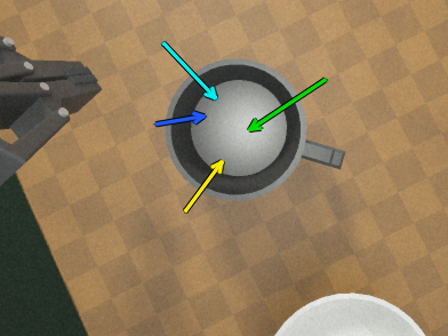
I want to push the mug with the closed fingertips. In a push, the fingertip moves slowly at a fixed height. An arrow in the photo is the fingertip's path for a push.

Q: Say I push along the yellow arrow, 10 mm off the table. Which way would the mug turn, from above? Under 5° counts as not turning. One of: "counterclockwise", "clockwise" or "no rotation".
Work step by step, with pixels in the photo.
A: The push goes from [185, 210] to [221, 162].
In the photo, it goes mostly up.
The center of mass is at [245, 130].
The push's line passes through the center of mass.
Pushing up, through the center of mass, slides it with almost no turn.
Answer: no rotation
